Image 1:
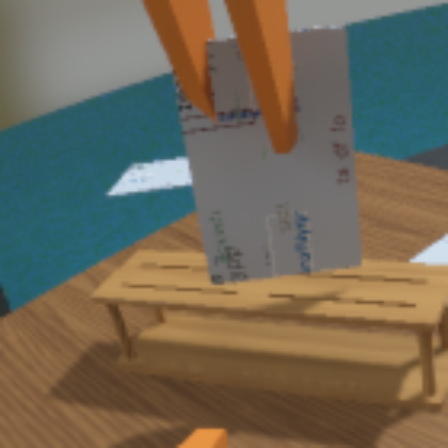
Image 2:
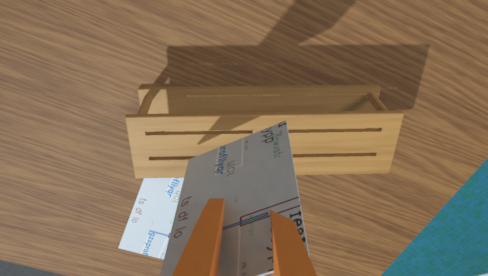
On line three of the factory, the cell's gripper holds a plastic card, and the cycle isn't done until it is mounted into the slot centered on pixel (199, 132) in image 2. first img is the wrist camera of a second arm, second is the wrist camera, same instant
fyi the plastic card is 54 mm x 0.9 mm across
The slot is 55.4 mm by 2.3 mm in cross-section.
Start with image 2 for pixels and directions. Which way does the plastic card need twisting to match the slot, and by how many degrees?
Clockwise, 26°
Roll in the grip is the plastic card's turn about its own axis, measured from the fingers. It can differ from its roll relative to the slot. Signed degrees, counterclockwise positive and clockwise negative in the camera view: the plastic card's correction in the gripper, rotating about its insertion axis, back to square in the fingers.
-26°
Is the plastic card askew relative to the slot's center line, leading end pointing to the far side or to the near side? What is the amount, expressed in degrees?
0°
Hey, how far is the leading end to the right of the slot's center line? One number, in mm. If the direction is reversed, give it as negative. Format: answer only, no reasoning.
19
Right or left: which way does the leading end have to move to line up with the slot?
left
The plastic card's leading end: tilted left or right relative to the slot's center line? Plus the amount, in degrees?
4° right
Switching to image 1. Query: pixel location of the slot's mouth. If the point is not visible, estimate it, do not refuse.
(339, 300)
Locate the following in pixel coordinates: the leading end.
(286, 275)
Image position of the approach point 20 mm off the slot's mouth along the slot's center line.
(331, 250)
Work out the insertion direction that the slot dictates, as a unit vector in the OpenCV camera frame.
[0.11, 0.82, 0.56]
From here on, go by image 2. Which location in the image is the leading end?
(236, 141)
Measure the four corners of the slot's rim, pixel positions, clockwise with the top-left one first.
(145, 131), (252, 129), (252, 133), (145, 135)
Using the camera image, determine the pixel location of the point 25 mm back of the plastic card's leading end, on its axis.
(234, 170)
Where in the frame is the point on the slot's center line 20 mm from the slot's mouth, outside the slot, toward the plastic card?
(197, 153)
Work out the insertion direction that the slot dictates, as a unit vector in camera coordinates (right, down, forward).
[-0.05, -0.51, 0.86]
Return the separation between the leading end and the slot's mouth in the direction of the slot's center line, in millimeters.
9
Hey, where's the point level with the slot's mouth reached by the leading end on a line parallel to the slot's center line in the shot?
(235, 132)
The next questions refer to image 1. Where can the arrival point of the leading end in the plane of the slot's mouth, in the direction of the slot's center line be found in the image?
(290, 296)
